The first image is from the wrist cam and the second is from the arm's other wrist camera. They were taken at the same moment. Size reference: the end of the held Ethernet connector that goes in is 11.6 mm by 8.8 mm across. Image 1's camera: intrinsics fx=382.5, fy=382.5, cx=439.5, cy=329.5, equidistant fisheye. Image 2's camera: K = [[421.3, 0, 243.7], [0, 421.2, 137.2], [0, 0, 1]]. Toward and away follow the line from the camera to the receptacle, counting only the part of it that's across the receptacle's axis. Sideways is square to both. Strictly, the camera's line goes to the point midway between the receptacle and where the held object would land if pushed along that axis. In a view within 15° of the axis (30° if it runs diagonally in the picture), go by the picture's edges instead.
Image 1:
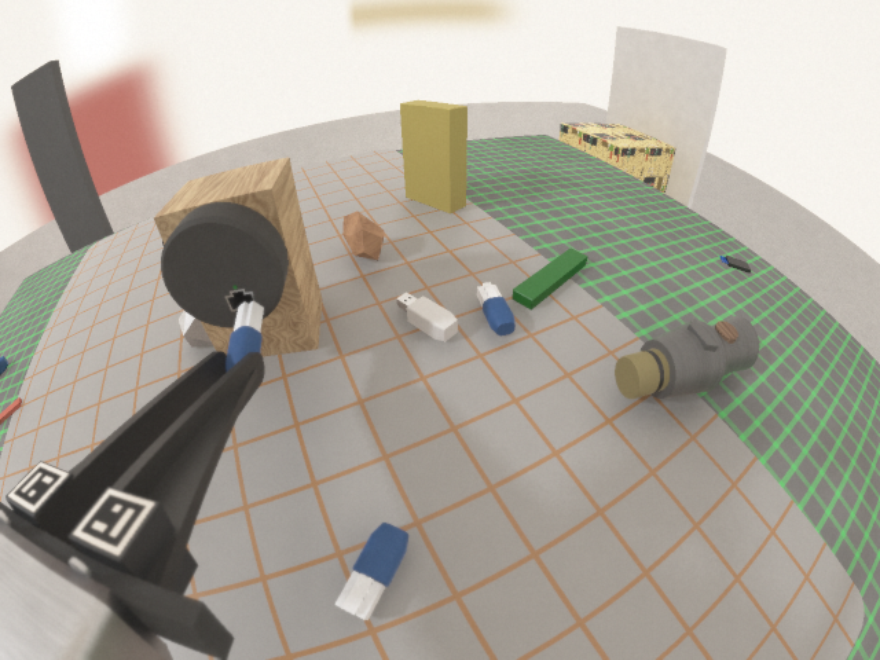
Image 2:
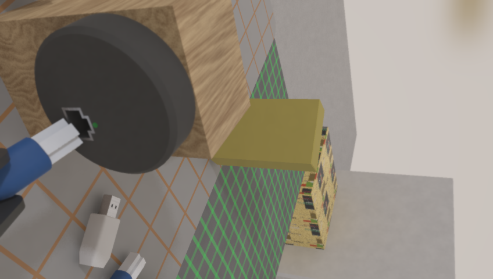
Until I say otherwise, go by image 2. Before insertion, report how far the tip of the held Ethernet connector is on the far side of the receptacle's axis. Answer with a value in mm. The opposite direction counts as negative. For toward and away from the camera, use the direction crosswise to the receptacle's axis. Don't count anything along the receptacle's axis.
5.6
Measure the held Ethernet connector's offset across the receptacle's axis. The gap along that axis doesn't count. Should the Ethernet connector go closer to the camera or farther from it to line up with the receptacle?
Closer
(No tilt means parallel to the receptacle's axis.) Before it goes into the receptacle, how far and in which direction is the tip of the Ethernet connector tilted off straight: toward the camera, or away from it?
7.8° toward the camera
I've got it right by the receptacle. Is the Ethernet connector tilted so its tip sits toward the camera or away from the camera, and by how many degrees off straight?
Tip toward the camera, 7.8°
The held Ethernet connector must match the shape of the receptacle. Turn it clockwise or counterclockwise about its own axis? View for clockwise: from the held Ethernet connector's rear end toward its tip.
clockwise
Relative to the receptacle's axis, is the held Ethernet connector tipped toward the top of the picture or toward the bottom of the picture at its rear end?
up
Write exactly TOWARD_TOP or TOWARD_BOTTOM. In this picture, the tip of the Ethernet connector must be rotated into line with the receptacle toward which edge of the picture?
TOWARD_TOP
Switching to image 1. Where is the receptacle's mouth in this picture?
(241,301)
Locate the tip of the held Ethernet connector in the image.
(250,309)
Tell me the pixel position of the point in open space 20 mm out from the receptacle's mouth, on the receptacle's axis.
(231,331)
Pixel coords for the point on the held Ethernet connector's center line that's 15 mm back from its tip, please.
(246,335)
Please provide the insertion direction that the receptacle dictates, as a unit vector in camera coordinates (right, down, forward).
[-0.18, -0.67, 0.72]
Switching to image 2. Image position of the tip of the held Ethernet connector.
(70,133)
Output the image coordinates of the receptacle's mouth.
(77,124)
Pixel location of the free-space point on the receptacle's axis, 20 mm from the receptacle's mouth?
(39,153)
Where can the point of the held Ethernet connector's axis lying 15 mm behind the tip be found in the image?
(37,154)
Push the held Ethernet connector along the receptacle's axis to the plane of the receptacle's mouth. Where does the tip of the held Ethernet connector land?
(72,131)
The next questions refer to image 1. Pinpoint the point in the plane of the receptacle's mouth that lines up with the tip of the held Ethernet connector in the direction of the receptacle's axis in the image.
(251,308)
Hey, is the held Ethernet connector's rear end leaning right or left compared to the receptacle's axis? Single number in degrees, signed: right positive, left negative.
4.9
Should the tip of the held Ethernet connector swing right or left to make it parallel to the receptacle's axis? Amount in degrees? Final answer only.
4.9° right
